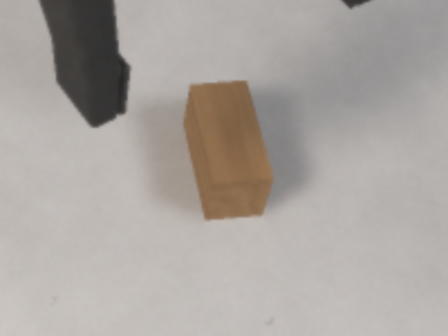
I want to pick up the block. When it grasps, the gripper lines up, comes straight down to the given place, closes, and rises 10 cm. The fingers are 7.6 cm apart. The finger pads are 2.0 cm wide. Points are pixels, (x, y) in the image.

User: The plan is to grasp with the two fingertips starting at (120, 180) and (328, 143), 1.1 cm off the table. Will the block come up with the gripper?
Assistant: Yes.
